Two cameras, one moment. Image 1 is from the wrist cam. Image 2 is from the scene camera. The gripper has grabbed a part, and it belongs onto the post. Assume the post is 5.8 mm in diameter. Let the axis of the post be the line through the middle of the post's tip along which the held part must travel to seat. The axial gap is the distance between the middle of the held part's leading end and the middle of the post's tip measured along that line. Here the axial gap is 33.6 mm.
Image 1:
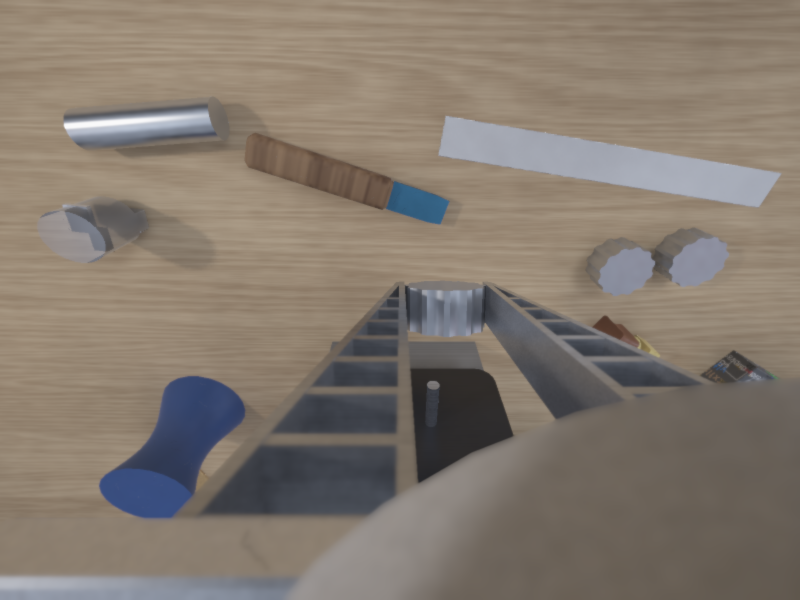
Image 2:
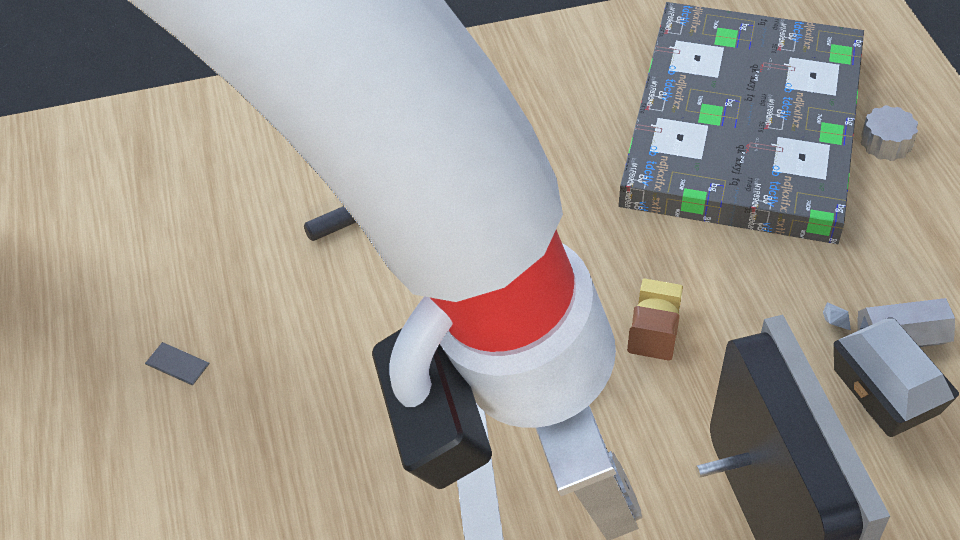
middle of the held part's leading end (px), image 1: [443, 326]
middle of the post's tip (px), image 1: [433, 385]
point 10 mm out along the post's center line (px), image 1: [434, 368]
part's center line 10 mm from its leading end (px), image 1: [444, 302]
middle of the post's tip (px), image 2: [697, 471]
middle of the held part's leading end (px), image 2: [626, 484]
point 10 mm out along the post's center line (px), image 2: [677, 476]
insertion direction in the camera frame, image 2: [0.96, -0.22, 0.15]
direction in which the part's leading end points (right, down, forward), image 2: [0.89, -0.43, -0.13]
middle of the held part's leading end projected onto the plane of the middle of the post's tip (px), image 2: [695, 466]
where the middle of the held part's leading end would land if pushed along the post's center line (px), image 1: [439, 385]
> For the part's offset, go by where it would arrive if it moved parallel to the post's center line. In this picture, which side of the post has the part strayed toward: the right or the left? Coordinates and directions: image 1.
It has strayed toward the right.
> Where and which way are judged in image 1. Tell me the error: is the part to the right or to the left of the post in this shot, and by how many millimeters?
To the right, 2.8 millimeters
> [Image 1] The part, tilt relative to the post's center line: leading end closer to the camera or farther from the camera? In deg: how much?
21° closer
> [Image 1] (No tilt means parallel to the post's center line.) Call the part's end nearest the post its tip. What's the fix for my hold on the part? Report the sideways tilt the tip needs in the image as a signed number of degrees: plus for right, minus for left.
-3°
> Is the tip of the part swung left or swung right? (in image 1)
It's swung right.
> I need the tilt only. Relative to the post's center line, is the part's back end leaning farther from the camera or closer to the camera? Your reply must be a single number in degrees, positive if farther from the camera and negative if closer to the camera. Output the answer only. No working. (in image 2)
18
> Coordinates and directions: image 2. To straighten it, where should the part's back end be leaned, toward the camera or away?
It should be leaned toward the camera.
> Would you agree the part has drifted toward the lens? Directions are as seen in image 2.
No
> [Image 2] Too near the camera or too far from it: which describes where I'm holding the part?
Too far from it.
